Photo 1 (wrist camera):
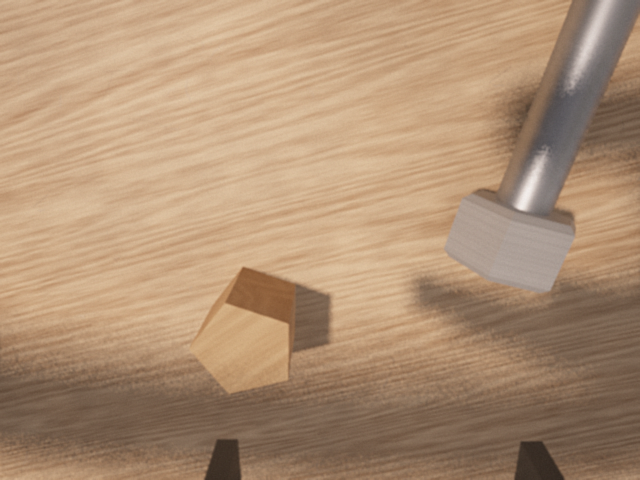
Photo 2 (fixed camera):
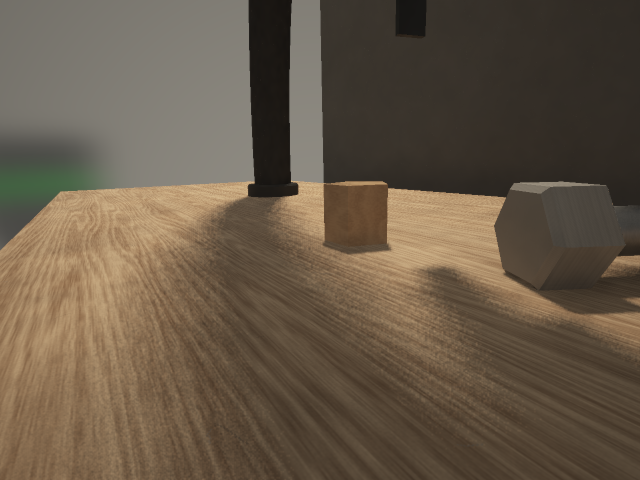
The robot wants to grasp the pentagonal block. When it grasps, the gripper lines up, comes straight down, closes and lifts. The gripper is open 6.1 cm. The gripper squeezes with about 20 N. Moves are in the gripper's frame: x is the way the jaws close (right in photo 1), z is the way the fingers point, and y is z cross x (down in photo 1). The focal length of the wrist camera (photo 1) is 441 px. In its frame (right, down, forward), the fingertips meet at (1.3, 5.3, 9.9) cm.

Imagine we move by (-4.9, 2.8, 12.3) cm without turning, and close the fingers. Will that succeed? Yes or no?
Yes
